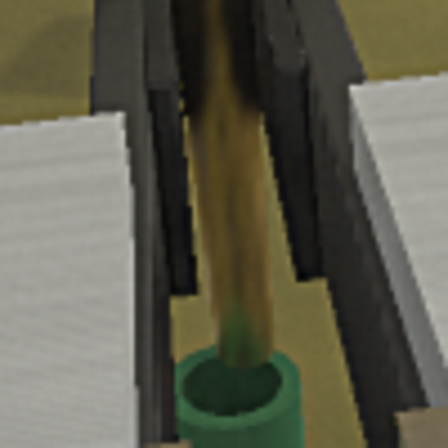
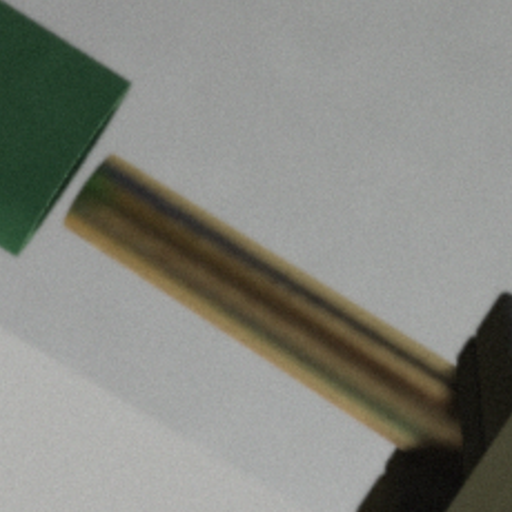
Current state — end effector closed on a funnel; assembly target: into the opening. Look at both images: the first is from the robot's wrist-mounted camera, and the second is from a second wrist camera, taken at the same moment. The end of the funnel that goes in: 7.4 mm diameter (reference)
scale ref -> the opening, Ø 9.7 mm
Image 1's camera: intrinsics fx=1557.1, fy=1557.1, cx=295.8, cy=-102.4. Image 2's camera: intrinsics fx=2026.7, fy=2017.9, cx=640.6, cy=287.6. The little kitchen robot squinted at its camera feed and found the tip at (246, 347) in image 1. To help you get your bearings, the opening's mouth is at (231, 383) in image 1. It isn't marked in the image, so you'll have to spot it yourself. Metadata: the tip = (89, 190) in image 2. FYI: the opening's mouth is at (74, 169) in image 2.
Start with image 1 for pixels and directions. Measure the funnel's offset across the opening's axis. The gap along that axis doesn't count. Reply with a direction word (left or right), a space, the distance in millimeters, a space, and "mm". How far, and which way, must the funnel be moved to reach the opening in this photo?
left 2 mm
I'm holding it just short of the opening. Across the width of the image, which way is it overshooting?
To the right.
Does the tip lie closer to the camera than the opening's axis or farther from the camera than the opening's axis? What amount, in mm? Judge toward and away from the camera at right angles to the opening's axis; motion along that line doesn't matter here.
farther, 4 mm
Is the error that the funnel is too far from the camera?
Yes
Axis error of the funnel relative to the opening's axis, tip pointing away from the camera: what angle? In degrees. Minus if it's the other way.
+8
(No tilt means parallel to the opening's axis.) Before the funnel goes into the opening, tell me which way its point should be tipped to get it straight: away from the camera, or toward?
Toward
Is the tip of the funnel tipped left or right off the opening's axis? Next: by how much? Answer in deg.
right, 1 deg
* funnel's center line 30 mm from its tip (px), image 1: (220, 91)
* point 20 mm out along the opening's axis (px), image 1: (217, 199)
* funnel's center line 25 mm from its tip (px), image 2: (408, 394)
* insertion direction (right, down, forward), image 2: [-0.82, -0.53, -0.21]
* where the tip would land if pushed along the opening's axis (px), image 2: (71, 179)
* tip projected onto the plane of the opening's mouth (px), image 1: (246, 358)
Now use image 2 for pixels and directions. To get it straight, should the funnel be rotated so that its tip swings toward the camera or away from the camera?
Toward the camera
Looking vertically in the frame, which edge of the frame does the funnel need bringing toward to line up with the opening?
The top edge
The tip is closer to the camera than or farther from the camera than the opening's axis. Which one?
farther
